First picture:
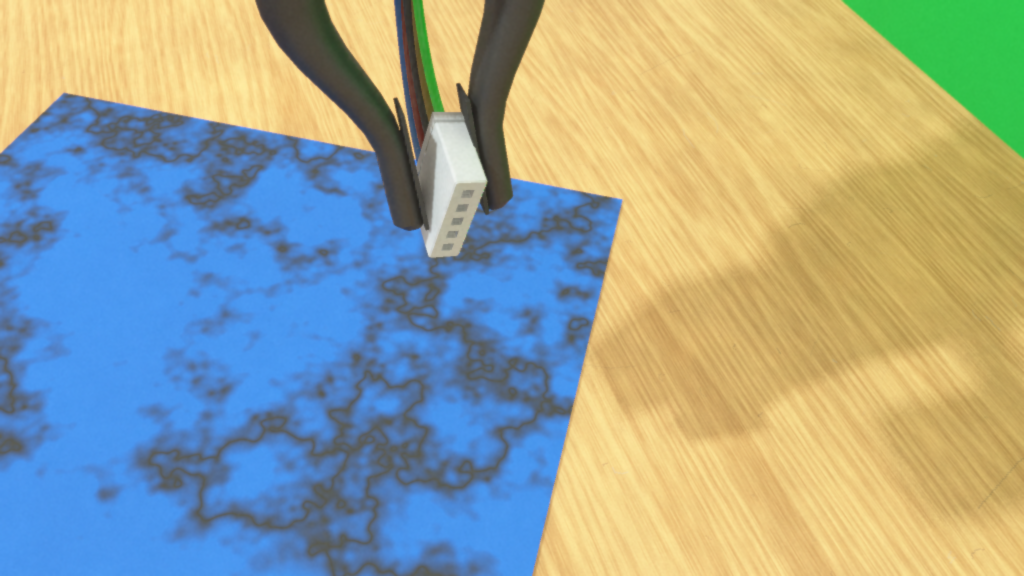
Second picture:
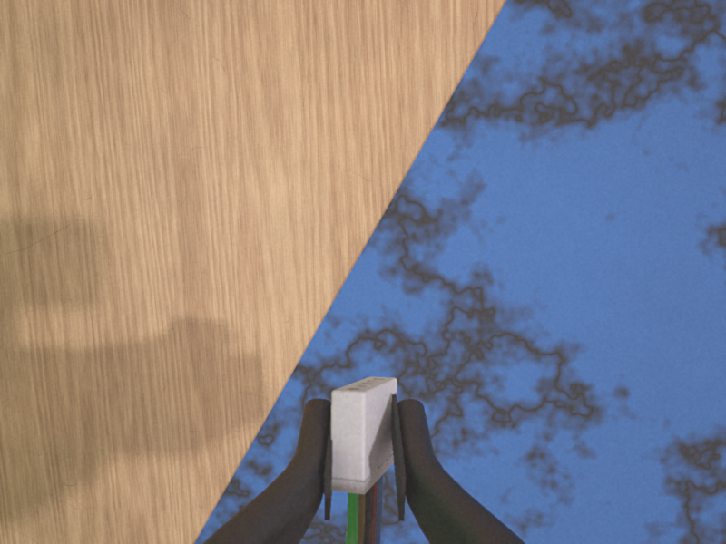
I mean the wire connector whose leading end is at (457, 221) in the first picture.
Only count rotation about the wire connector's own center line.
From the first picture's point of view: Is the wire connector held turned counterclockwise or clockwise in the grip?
Clockwise
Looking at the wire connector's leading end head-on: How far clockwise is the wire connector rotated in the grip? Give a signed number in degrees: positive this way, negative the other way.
18
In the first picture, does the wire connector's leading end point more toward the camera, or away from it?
Toward
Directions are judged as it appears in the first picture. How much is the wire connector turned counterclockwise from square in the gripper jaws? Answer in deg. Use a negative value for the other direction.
-18
